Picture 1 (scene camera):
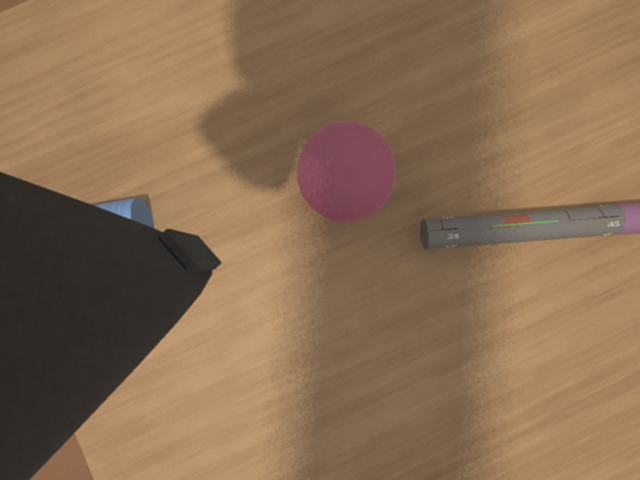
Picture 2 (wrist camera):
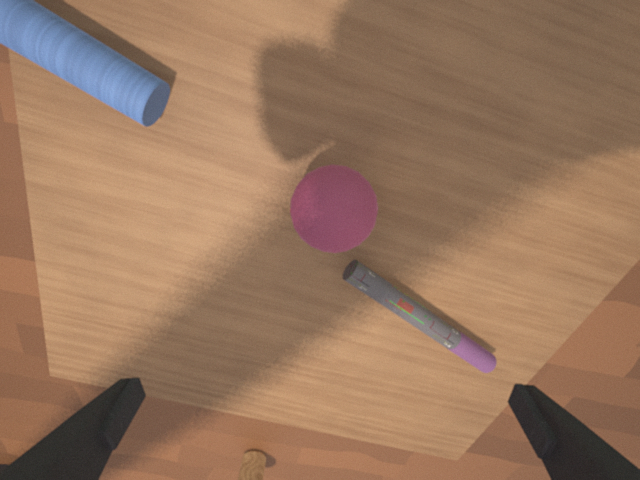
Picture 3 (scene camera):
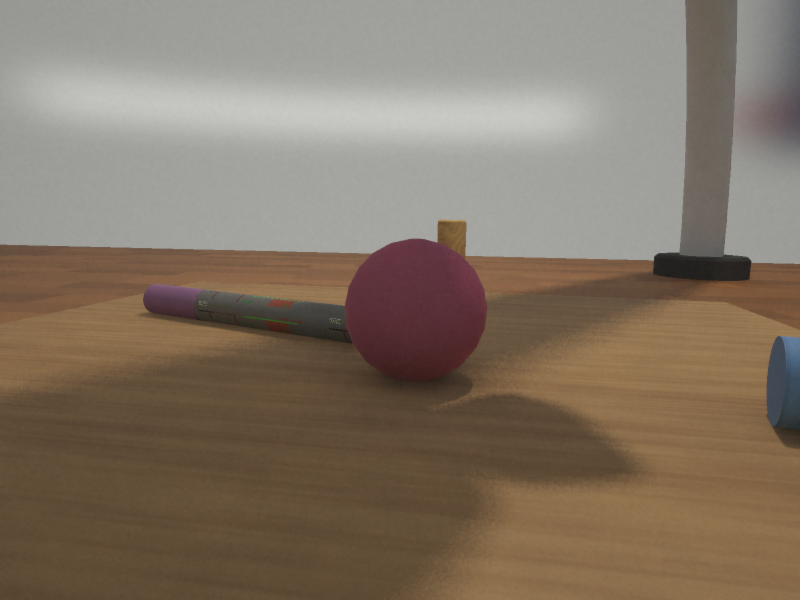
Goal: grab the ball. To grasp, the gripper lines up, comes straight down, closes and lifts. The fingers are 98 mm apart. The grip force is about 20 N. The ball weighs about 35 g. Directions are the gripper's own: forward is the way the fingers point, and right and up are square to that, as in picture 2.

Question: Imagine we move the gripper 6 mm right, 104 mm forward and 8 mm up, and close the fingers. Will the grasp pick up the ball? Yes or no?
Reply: Yes

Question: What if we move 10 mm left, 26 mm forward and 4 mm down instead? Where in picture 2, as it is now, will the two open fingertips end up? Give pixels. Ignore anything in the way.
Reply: (157, 328) and (439, 331)

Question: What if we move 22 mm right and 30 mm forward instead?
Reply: (248, 312) and (529, 316)

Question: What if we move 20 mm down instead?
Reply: (160, 430) and (491, 436)

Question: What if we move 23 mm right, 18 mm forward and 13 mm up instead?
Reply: (237, 305) and (570, 309)

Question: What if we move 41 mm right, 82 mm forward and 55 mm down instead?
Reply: (311, 329) and (483, 331)

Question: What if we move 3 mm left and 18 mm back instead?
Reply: (89, 455) and (537, 464)

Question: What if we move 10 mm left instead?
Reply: (109, 385) and (473, 391)

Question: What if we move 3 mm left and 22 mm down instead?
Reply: (151, 434) and (478, 440)
